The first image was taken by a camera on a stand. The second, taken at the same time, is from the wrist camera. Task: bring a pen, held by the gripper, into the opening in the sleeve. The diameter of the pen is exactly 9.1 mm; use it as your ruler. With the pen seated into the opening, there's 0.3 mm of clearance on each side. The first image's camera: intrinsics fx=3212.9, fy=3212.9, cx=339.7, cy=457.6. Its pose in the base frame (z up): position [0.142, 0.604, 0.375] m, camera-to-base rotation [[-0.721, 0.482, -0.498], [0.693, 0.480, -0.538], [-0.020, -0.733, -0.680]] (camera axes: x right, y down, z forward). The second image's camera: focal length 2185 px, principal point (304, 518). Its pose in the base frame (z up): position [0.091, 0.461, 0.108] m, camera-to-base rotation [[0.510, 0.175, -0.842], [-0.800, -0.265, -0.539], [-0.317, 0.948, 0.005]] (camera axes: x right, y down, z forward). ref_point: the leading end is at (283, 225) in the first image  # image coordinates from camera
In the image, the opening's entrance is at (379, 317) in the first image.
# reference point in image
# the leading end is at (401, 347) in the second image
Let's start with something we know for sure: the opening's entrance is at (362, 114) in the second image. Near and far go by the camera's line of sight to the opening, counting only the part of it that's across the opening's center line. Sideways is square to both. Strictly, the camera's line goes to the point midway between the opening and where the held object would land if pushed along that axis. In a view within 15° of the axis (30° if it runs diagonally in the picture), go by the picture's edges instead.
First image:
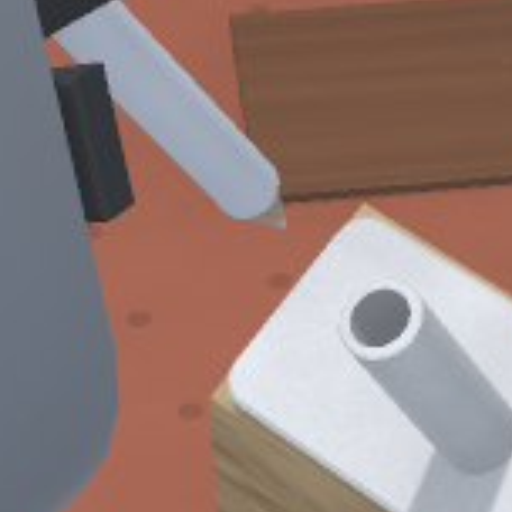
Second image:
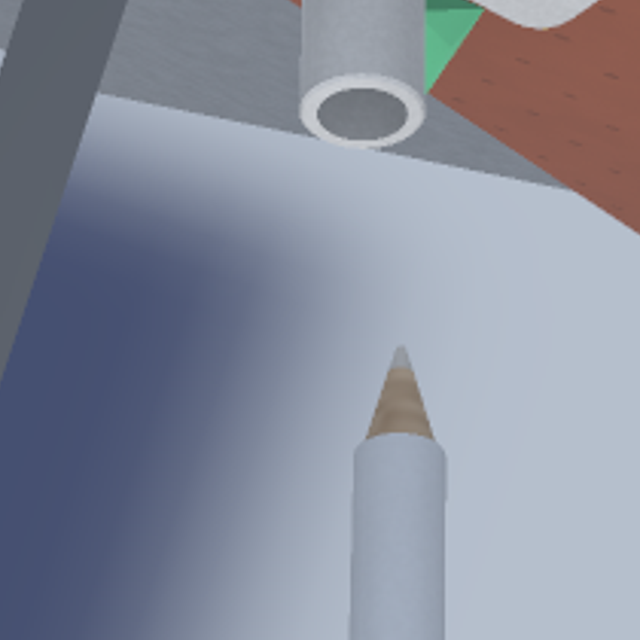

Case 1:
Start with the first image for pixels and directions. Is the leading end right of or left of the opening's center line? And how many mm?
Left, 1.9 mm
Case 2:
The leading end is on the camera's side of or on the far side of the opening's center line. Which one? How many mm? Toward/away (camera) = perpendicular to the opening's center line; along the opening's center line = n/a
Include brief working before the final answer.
The first image: leading end at (283, 225), opening at (379, 317)
The second image: leading end at (401, 347), opening at (362, 114)
Let g be the gap along the axis, d the offset away from the first image's camera, and s the offset to the right in the first image
s ≈ -1.9 mm
In the first image it looks 18.8 mm out along the axis: 0.57 g + 0.82 d = 18.8
In the second image it looks 23.3 mm out along the axis: 0.82 g + 0.45 d + 0.36 s = 23.3
Solving: g = 26.9 mm, d = 4.2 mm
So: Far side, 4.2 mm
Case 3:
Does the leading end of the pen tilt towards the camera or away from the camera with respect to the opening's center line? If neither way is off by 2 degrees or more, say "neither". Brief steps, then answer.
If it were straight, the pen would be seen about 37° from end-on
It's seen about 34° from end-on
Its rear end leans 37 - 34 = 3° towards the camera, so its leading end points away from the camera
So: Away
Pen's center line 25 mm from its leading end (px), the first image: (212, 150)
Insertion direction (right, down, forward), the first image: [0.38, 0.39, 0.84]
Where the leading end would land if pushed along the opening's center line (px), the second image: (401, 127)
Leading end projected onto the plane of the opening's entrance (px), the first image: (354, 307)
